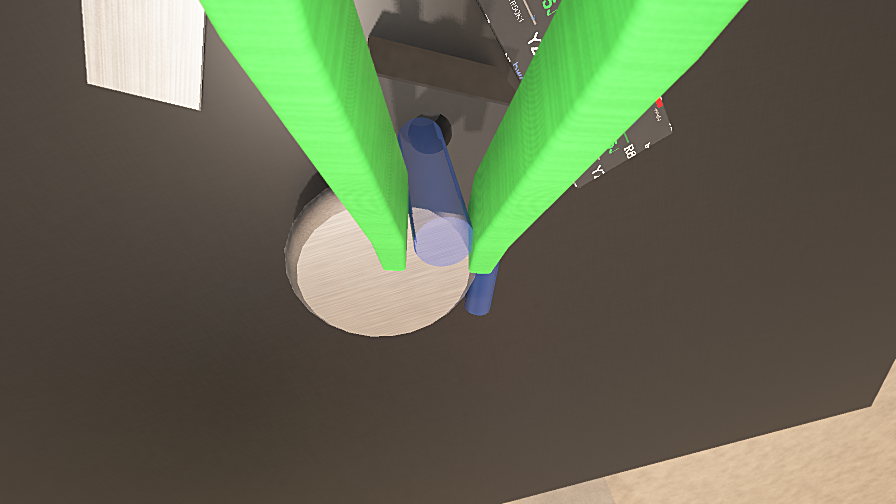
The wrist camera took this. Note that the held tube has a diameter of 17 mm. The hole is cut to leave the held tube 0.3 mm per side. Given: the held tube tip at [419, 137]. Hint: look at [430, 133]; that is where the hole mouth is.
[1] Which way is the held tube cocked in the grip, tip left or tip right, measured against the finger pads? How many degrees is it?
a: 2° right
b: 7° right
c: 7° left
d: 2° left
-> c
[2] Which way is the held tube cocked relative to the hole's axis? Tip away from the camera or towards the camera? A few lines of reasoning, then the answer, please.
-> If it were straight, the held tube would be seen about 24° from end-on
It's seen about 26° from end-on
Its tail end leans 26 - 24 = 2° away from the camera, so its tip points towards the camera
=> Towards
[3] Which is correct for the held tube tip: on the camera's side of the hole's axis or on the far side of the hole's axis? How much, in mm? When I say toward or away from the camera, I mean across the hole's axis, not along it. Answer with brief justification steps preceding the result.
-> Tip at [419, 137], hole at [430, 133]
Gap along the axis ≈ 7.8 mm
Pushed straight in, it lands at [417, 129]
Its miss has a component of 7.5 px towards the camera
Scale that way ≈ 2.4 px/mm
Offset = 7.5 / 2.4 = 3.1 mm
=> Camera's side, 3.1 mm
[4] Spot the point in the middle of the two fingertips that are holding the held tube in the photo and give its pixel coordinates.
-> [437, 236]
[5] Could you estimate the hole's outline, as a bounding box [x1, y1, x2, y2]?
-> [408, 112, 452, 154]
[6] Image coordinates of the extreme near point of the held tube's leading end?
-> [414, 119]
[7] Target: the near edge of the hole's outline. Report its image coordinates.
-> [424, 112]
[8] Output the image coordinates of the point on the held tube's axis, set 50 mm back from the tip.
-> [437, 211]
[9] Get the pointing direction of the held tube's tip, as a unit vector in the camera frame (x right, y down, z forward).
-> [-0.13, -0.61, 0.78]
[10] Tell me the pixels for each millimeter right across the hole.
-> 2.5
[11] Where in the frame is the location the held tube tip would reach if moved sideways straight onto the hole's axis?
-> [432, 141]
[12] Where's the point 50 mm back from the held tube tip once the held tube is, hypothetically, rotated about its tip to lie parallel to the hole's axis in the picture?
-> [437, 205]
